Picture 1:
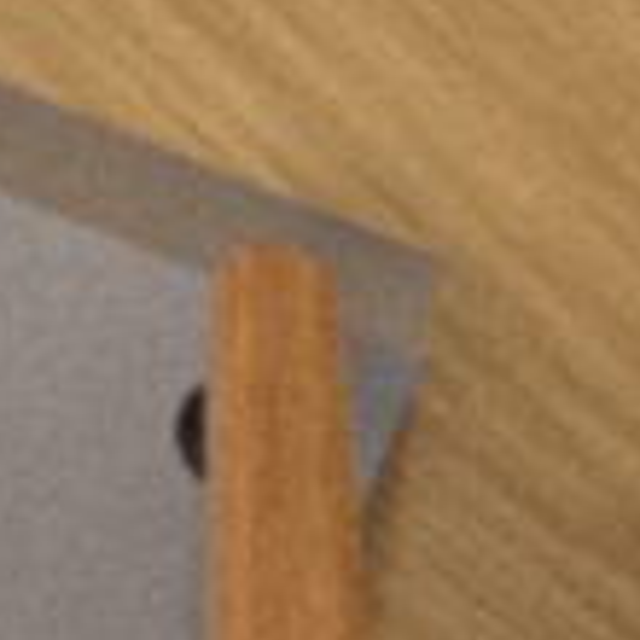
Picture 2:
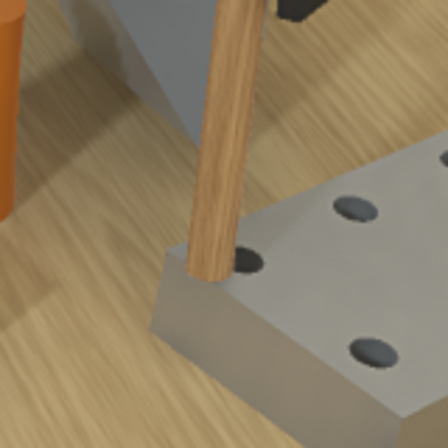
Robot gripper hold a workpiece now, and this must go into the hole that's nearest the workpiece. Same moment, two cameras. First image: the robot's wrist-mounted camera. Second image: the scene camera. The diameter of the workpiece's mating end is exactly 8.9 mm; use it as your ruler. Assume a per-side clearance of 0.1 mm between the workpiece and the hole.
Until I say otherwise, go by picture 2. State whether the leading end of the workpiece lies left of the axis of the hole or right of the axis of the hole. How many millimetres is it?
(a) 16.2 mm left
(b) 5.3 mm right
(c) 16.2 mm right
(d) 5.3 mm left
d
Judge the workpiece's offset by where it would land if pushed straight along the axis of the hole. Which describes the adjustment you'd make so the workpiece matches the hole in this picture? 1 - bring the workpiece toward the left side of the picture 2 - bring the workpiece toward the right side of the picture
2
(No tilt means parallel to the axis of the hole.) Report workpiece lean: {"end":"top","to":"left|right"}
{"end":"top","to":"left"}
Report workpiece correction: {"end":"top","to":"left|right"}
{"end":"top","to":"right"}
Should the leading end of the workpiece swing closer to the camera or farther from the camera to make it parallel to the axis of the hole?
Farther
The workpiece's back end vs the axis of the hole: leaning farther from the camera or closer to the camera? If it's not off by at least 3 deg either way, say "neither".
Farther
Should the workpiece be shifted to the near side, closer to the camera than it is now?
No
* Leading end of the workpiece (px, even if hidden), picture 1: [271, 301]
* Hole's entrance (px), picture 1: [238, 435]
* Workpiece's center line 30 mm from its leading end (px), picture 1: [283, 550]
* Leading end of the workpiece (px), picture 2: [208, 272]
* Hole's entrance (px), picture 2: [240, 259]
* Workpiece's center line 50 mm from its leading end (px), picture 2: [238, 27]
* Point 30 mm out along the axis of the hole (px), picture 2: [271, 130]
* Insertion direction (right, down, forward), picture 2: [-0.11, 0.83, 0.55]
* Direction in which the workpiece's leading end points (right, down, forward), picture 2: [-0.05, 0.91, 0.41]
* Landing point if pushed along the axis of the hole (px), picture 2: [206, 281]
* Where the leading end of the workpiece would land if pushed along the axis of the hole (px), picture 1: [274, 290]
